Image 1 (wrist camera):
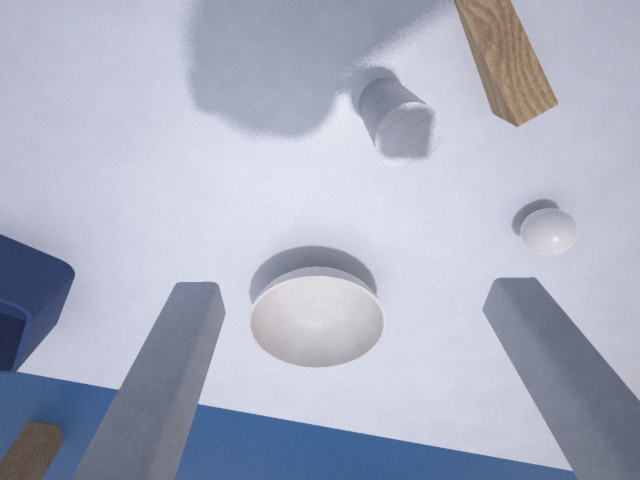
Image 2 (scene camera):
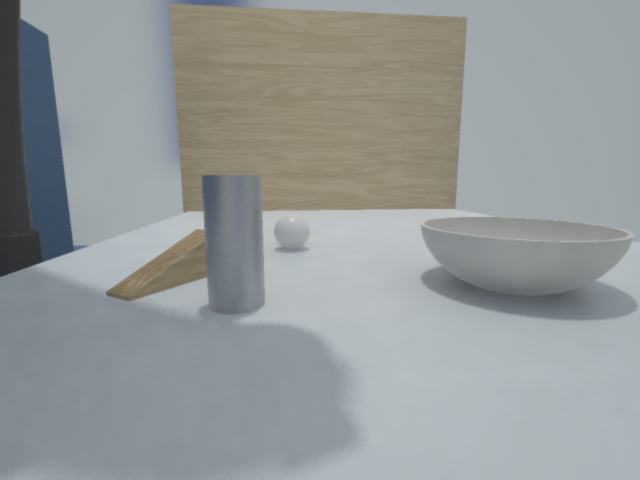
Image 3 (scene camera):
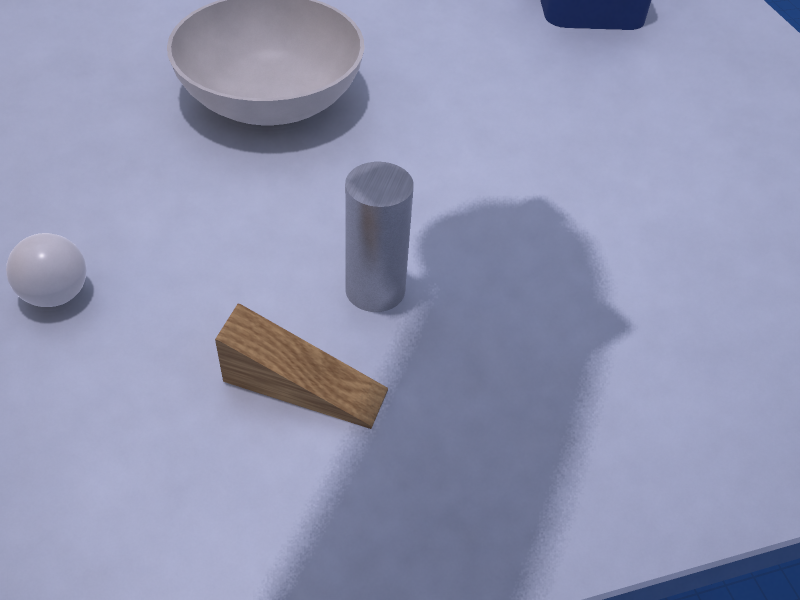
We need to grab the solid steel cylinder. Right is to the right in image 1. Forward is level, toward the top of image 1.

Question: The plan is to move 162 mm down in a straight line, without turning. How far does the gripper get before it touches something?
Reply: About 110 mm
